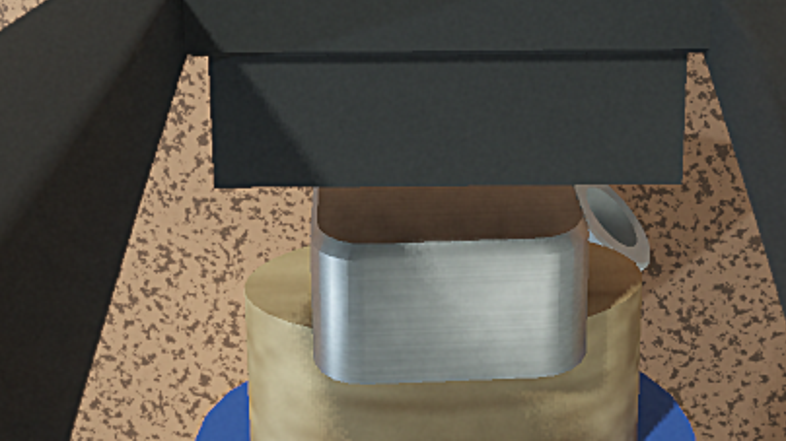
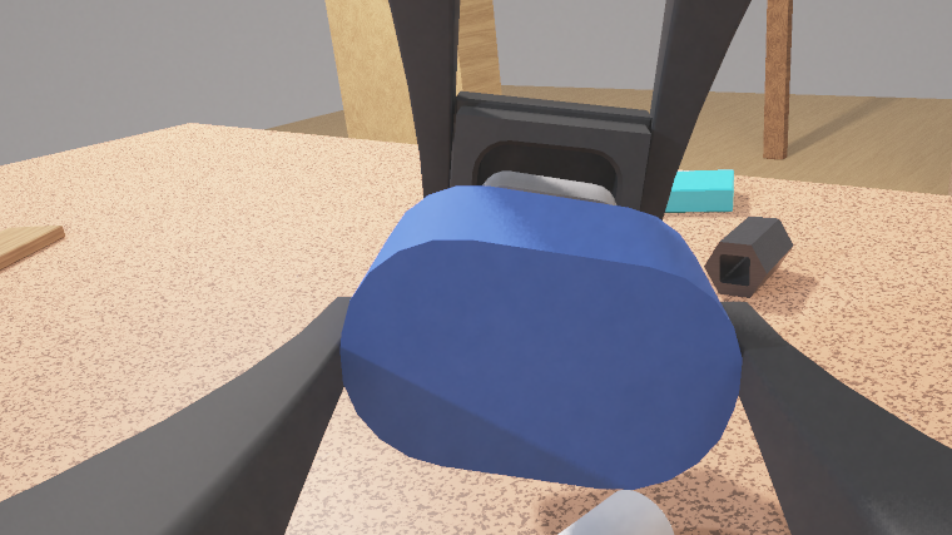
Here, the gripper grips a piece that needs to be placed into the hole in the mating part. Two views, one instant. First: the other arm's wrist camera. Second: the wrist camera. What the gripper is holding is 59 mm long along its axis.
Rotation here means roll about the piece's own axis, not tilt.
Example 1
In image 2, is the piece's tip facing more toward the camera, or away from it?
away

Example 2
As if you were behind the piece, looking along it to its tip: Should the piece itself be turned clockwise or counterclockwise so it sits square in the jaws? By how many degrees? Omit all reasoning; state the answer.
counterclockwise, 8.3°

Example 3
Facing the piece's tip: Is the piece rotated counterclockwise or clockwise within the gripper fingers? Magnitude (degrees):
counterclockwise, 8.3°
